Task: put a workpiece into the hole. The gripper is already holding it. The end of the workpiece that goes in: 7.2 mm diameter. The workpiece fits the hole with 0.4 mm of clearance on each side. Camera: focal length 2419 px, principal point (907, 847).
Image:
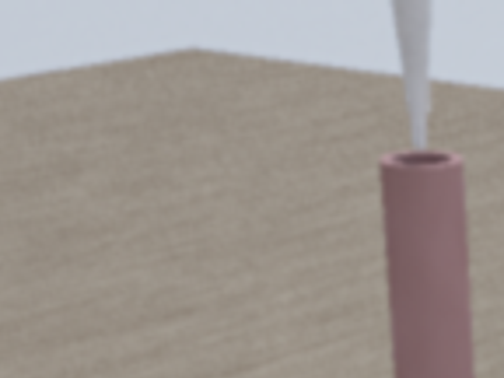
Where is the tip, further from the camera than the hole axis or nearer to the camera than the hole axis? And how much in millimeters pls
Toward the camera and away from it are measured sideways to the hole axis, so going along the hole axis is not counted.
Unclear from this view: probably between 2.0 mm nearer and 8.0 mm further. A closer look or another angle would help.
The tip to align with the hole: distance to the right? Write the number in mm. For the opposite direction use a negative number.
0.0
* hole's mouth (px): (421, 158)
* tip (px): (420, 148)
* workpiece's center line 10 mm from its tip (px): (415, 66)
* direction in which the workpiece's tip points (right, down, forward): [-0.03, 0.89, 0.45]
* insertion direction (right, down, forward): [-0.03, 0.89, 0.45]
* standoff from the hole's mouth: 1.3 mm
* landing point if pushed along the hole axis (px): (421, 158)
